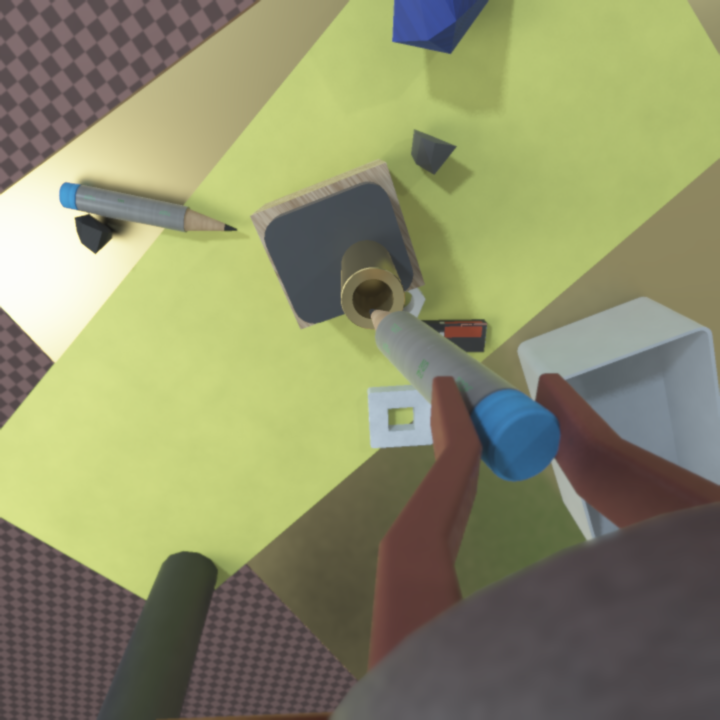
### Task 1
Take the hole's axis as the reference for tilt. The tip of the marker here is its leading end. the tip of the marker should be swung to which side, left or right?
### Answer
right
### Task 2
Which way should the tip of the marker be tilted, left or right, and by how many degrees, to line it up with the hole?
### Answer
Right, 13.9 degrees
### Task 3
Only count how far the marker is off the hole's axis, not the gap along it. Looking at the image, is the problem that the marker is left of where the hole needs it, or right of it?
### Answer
It's left of it.
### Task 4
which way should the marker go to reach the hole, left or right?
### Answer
right
